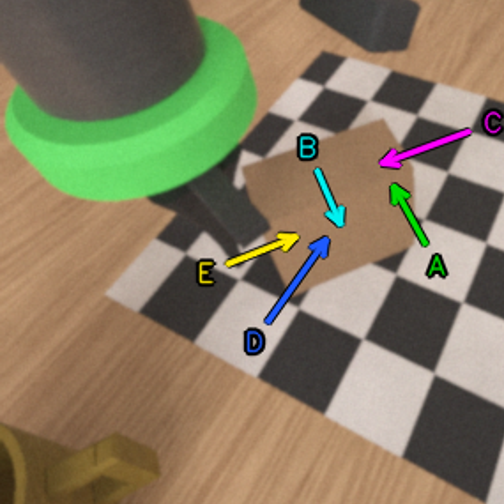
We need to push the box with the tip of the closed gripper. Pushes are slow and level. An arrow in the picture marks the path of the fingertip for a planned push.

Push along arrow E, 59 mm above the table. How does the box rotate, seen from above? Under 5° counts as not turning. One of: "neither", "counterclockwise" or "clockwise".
counterclockwise
